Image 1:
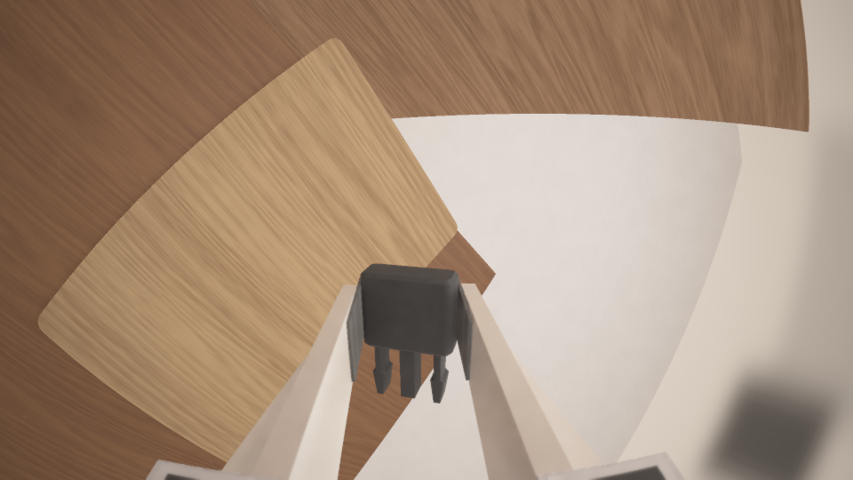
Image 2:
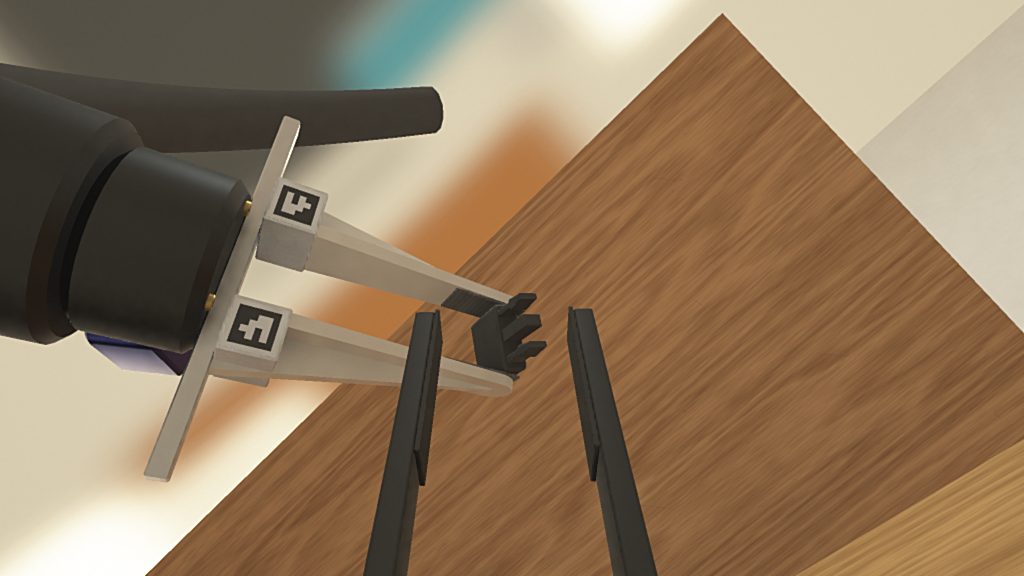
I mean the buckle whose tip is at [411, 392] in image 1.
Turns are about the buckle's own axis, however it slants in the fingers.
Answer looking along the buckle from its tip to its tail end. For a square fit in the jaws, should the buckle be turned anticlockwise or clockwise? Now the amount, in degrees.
clockwise, 17.0°
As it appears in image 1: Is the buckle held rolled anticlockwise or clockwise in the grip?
clockwise
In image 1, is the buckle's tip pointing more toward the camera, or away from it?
away
